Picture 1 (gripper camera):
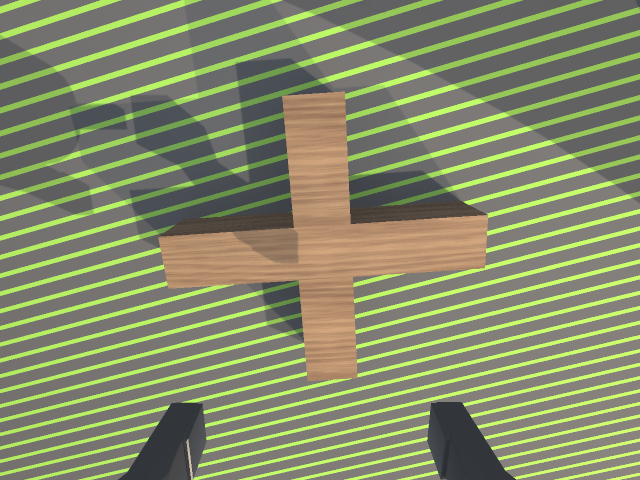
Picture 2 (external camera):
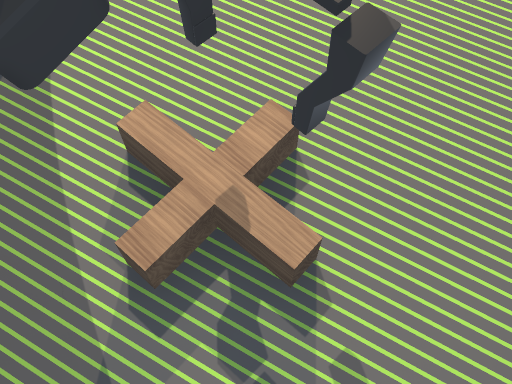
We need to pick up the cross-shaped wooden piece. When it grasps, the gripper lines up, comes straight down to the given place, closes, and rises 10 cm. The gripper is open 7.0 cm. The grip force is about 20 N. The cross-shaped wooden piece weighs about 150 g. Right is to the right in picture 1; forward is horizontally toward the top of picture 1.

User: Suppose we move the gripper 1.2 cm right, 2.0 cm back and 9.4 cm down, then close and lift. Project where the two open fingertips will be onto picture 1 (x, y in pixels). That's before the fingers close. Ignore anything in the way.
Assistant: (277, 326) and (401, 326)

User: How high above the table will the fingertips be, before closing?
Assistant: 1.4 cm

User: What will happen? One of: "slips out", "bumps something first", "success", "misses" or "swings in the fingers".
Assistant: success

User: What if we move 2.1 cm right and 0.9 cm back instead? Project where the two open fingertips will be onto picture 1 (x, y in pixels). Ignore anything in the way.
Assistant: (272, 444) and (490, 444)

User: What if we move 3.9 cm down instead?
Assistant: (231, 351) and (401, 351)
